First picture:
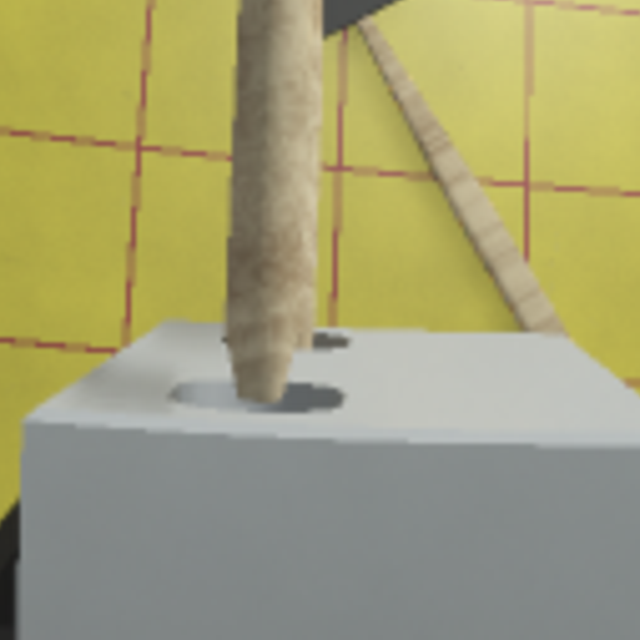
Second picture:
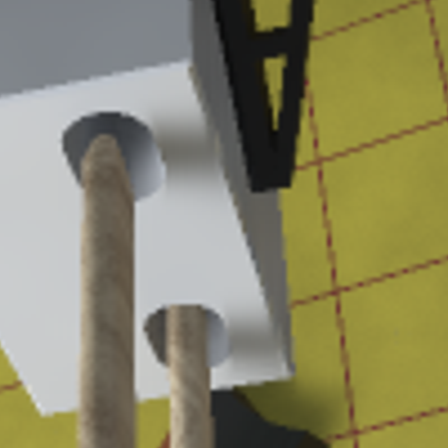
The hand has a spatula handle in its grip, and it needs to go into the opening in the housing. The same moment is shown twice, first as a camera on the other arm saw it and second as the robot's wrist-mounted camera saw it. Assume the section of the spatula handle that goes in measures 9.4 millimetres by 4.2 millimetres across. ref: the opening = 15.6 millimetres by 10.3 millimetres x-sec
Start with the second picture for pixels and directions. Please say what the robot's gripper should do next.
It's lined up and straight, so slide it straight in.
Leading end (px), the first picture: [260, 396]
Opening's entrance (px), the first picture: [258, 395]
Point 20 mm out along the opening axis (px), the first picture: [270, 68]
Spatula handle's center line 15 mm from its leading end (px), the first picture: [270, 147]
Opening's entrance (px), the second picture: [114, 158]
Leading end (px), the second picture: [108, 151]
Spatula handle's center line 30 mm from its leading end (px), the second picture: [107, 374]
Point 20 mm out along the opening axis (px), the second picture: [114, 301]
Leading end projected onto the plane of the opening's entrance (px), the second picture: [108, 150]
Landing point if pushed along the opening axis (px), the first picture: [260, 398]
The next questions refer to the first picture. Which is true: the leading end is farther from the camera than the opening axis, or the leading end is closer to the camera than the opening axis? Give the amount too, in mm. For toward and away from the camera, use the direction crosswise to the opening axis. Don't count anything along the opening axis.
Closer, 2 mm
